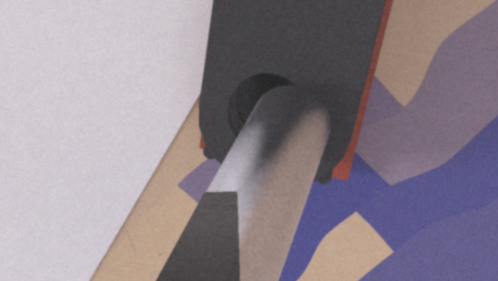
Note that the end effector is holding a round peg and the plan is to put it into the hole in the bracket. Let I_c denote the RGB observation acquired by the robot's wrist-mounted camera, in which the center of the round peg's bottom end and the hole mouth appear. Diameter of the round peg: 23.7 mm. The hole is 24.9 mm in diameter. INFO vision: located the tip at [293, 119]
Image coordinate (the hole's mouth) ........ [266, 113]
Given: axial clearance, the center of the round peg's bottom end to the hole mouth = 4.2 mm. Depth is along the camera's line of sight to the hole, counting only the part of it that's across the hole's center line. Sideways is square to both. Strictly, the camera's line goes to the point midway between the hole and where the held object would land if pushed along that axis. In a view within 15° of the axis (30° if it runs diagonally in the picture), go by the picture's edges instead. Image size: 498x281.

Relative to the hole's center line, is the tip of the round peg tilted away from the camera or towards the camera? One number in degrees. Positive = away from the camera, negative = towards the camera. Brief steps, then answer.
If it were straight, the round peg would be seen about 16° from end-on
It's seen about 30° from end-on
Its back end leans 30 - 16 = 14° away from the camera, so its tip points towards the camera
=> -14
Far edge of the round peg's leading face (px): [280, 144]
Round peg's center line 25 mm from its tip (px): [273, 161]
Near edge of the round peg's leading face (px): [306, 92]
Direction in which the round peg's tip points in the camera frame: [0.26, -0.59, 0.76]
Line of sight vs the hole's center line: 16 degrees
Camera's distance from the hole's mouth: 20.3 cm
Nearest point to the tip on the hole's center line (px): [264, 117]
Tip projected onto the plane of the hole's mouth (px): [294, 115]
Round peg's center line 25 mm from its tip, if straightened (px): [282, 143]
